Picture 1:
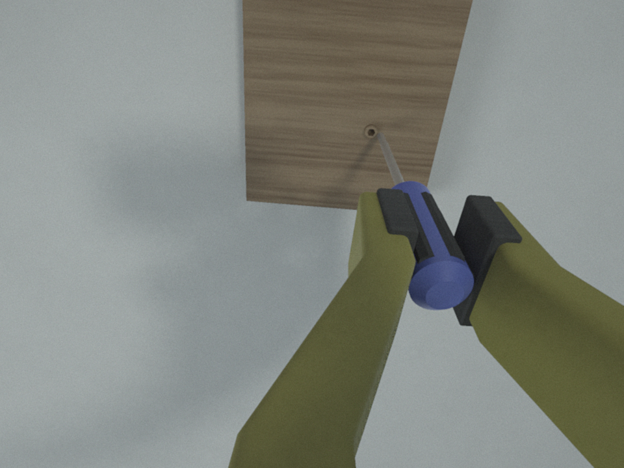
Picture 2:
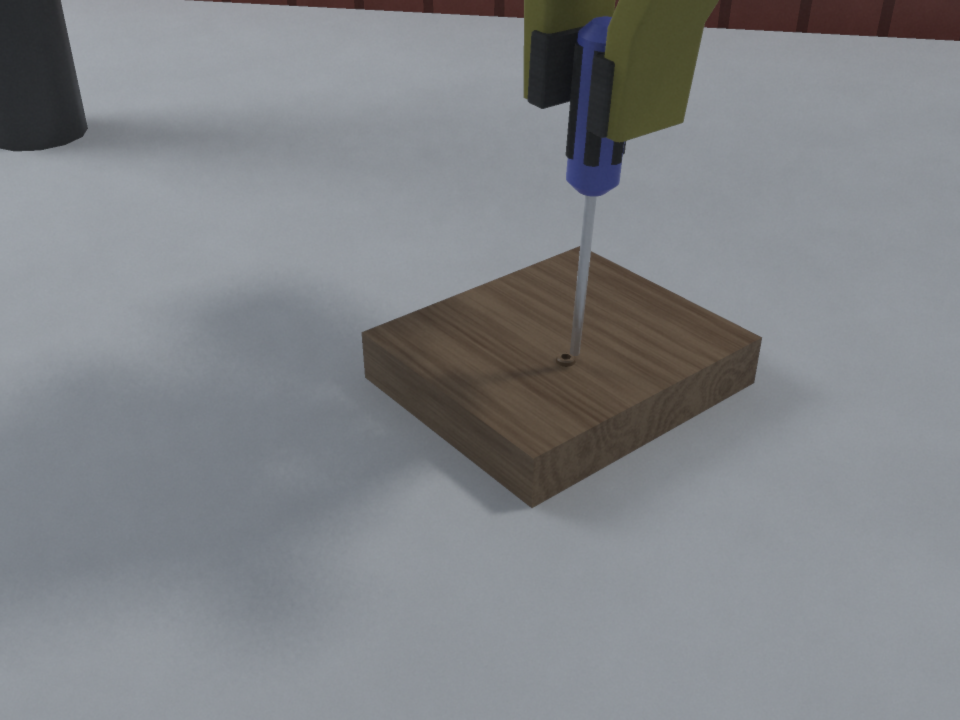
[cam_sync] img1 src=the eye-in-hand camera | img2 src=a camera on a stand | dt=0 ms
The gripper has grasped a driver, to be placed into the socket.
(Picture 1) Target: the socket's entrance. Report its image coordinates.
[371, 132]
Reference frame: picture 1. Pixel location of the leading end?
[380, 135]
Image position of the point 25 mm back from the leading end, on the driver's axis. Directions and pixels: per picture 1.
[390, 160]
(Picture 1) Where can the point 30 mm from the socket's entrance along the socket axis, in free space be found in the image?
[377, 161]
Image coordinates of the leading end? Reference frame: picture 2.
[574, 353]
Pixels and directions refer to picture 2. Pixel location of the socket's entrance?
[565, 356]
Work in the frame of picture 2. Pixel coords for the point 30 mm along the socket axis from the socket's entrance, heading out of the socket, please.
[570, 267]
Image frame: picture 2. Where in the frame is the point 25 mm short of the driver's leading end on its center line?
[582, 280]
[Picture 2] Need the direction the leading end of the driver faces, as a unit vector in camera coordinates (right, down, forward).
[-0.03, 0.81, 0.58]
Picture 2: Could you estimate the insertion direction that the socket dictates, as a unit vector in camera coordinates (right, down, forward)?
[0.00, 0.84, 0.55]
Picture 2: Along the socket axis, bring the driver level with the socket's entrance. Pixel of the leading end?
[574, 361]
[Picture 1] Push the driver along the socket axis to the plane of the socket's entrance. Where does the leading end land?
[379, 133]
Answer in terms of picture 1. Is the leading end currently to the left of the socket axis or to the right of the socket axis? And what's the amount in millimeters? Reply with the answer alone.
3 mm right
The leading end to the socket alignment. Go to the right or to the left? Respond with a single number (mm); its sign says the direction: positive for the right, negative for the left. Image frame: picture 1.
-3
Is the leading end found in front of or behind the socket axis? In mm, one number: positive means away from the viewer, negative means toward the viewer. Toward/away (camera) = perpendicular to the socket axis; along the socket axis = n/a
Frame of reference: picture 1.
1
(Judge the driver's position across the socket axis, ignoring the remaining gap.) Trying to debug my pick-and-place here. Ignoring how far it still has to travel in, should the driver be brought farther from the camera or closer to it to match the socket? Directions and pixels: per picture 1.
Closer
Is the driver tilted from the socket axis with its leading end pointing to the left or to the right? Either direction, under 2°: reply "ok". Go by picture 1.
Left
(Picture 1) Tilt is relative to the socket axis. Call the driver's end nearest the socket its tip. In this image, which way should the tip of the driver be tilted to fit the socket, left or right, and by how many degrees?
Right, 2.7 degrees
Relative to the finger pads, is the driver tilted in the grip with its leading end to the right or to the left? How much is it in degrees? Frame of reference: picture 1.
0.0°
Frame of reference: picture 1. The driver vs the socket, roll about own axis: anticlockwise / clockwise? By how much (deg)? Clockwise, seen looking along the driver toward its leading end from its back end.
Hard to tell from this view: probably between 27.0° clockwise and 7.0° anticlockwise. A closer look or another angle would help.
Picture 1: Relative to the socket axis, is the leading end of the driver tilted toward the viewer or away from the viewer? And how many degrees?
1.0° toward
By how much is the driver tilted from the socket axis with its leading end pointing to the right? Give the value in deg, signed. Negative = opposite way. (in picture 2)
-2.1
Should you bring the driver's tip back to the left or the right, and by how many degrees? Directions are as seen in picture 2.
The right, 2.1°
